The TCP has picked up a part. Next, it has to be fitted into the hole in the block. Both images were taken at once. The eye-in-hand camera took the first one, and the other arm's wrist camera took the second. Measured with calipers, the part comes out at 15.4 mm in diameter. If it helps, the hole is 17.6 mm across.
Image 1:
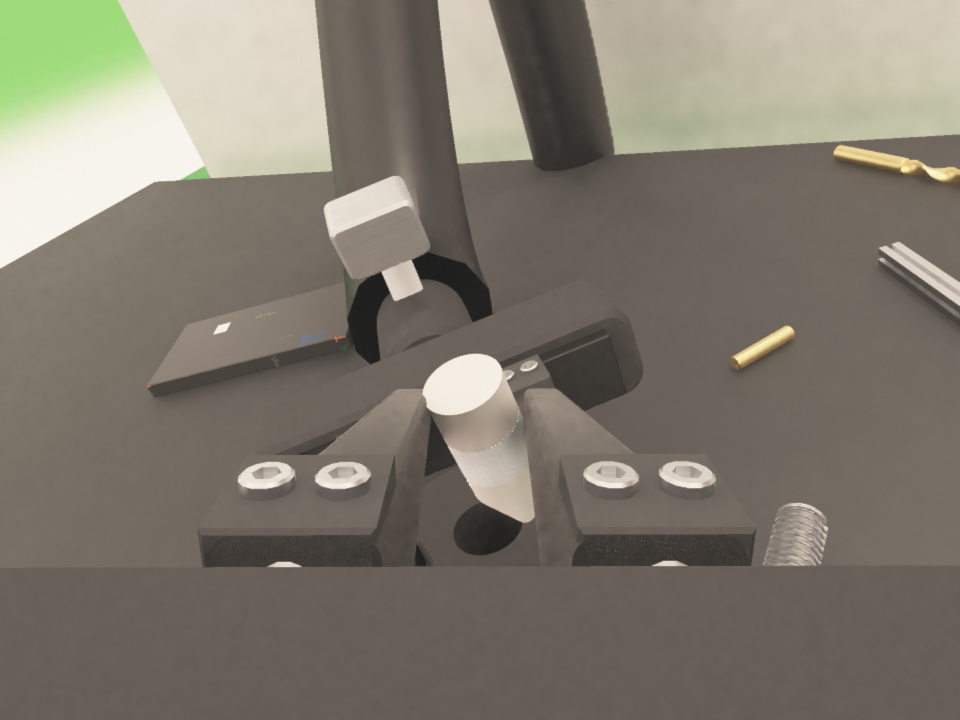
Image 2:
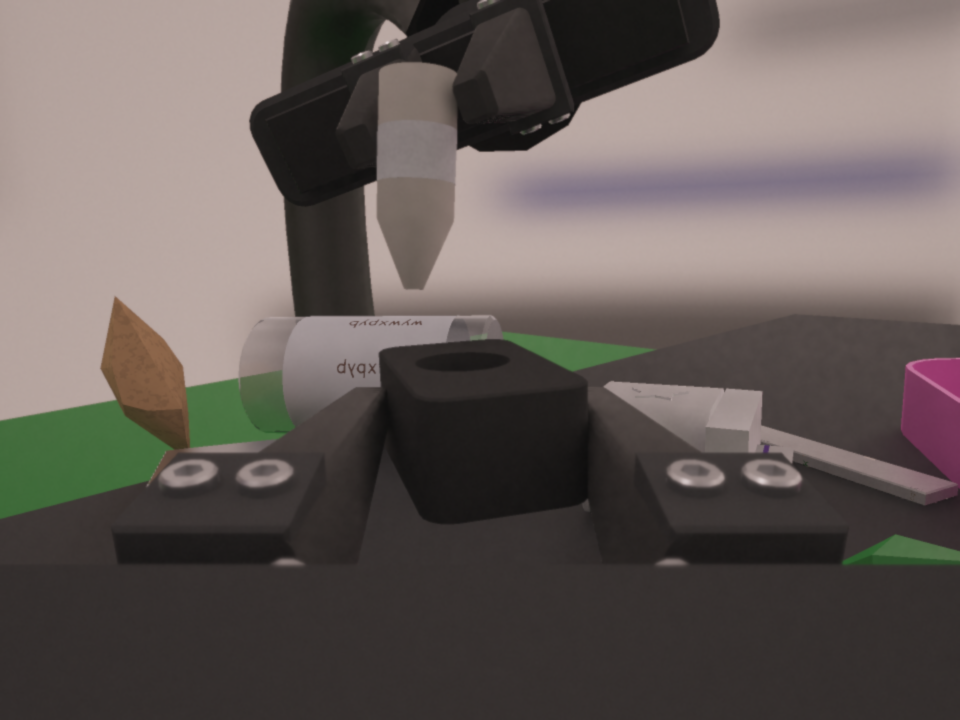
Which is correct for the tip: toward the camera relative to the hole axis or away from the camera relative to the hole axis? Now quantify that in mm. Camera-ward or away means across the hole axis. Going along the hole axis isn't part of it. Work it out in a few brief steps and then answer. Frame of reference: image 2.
Image 2: tip at (413, 289), hole at (462, 361)
Image 1: tip at (526, 515), hole at (487, 526)
Let g be the gap along the axis, d the offset away from image 2's camera, and s the offset to the right in image 2
s ≈ -8.7 mm
In image 2 it looks 14.7 mm out along the axis: 0.98 g + 0.2 d + 0.01 s = 14.7
In image 1 it looks -1.1 mm out along the axis: 0.71 g - 0.7 d = -1.1
Solving: g = 12.2 mm, d = 14.0 mm
So: away, 14.0 mm

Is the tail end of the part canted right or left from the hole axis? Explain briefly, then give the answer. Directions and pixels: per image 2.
Tip at (413, 289)
30 mm back along its center line: (417, 135)
If it were straight, that would be at (405, 132)
The difference has a component of 11.5 px right
At about 5.18 px/mm, that's 11.5 / 5.18 = 2.2 mm
Its tail end leans asin(2.2 / 30) = 4° that way, so its tip points left
So: right

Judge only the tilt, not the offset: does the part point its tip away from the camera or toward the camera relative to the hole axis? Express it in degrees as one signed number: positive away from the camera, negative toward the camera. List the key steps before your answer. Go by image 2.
Tip at (413, 289)
30 mm back along its center line: (417, 135)
If it were straight, that would be at (405, 132)
The difference has a component of 1.9 px away from the camera
At about 0.6 px/mm, that's 1.9 / 0.6 = 3.2 mm
Its tail end leans asin(3.2 / 30) = 6° that way, so its tip points toward the camera
So: -6
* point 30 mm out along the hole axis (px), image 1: (449, 434)
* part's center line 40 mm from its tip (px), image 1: (464, 388)
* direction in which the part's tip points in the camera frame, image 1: [0.32, 0.71, 0.62]
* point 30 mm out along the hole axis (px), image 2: (456, 194)
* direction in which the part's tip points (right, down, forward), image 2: [-0.03, 1.00, 0.09]
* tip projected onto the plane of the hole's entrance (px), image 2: (416, 349)
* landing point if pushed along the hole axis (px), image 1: (540, 551)

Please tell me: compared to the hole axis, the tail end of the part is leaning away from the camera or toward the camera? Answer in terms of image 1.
toward

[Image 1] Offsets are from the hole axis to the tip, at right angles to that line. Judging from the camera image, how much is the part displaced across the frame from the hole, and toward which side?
9.2 mm toward the right

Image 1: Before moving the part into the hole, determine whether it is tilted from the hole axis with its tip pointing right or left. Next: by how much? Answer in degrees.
right, 4°

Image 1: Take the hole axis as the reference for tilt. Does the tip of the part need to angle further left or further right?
Further left
